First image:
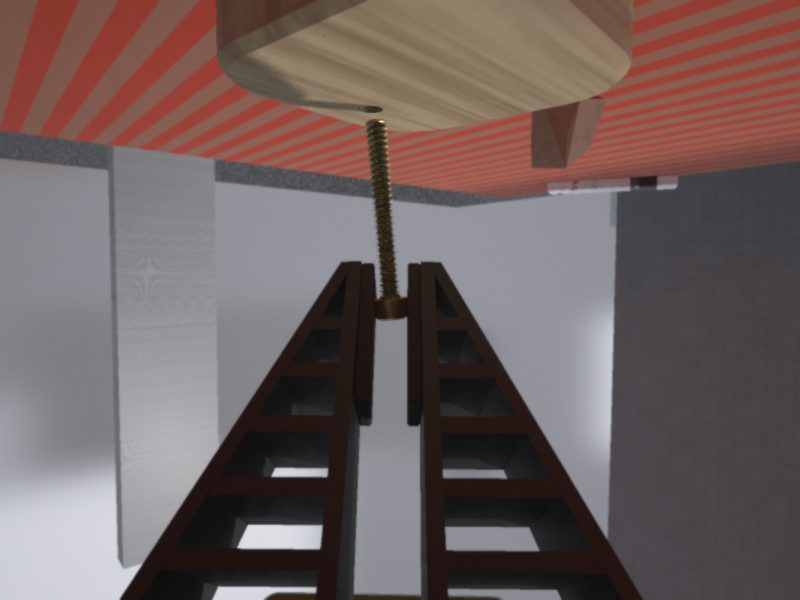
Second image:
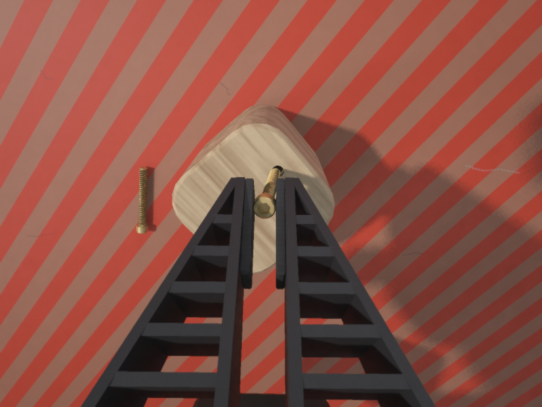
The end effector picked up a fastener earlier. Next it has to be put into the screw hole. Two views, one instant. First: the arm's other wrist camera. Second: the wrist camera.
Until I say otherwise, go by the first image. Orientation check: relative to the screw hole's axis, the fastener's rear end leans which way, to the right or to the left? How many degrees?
right, 5 deg

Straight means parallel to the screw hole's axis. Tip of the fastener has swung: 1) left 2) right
1

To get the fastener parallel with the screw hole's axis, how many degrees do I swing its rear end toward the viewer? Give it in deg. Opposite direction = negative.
2

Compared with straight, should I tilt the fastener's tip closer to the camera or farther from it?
Farther from the camera.
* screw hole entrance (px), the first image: (370, 109)
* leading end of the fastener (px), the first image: (375, 121)
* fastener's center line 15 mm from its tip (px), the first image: (384, 233)
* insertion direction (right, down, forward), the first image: [0.01, -1.00, -0.06]
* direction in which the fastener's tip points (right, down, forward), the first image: [-0.08, -0.99, -0.10]
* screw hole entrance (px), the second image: (277, 171)
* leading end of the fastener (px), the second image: (275, 173)
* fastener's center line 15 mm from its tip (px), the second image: (269, 190)
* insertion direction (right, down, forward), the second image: [0.01, -0.38, 0.92]
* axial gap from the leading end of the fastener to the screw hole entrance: 1.6 mm
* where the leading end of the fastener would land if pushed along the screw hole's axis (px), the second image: (275, 171)
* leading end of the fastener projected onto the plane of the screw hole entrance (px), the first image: (375, 109)
